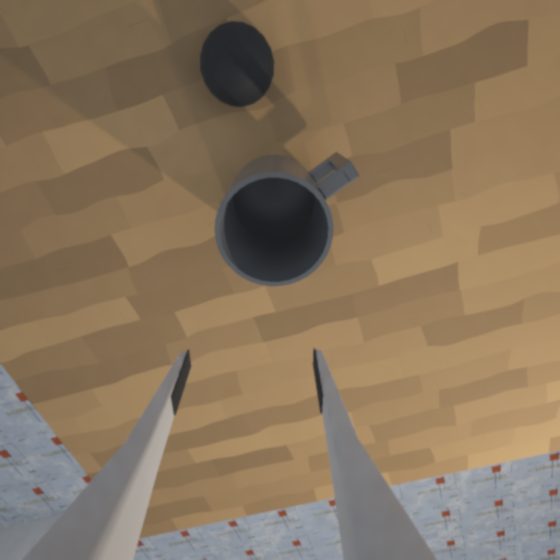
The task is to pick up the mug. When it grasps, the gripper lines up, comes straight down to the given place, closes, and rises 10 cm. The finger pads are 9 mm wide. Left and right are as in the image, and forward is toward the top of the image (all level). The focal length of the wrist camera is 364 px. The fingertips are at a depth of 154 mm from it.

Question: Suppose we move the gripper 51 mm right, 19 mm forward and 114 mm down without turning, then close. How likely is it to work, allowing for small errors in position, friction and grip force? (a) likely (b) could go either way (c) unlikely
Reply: b

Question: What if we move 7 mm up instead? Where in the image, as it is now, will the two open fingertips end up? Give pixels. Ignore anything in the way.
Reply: [186, 369] and [314, 367]

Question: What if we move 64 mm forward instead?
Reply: [171, 208] and [319, 207]
